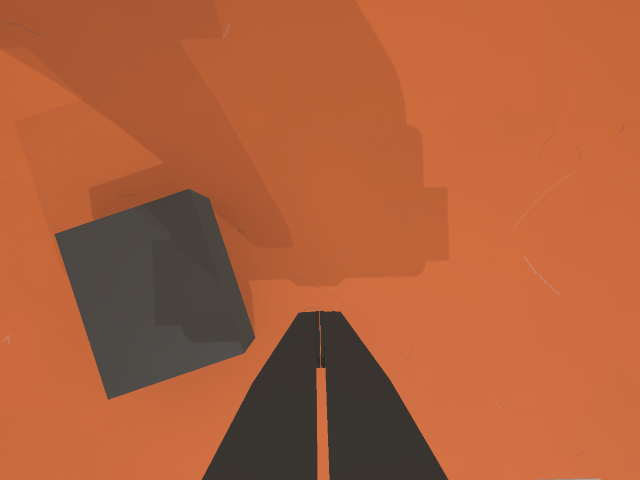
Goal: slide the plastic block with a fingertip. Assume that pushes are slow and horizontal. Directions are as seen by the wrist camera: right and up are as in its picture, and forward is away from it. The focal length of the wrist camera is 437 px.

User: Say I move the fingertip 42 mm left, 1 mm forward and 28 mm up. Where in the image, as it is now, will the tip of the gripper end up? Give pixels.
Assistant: (187, 228)

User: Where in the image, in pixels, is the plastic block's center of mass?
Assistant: (163, 290)

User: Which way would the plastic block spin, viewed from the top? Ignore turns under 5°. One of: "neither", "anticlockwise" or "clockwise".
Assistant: anticlockwise

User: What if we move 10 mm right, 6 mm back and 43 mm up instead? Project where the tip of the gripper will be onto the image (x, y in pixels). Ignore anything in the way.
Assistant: (351, 180)

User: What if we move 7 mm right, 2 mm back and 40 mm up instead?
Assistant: (340, 190)

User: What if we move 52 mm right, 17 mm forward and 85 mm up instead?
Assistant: (466, 71)
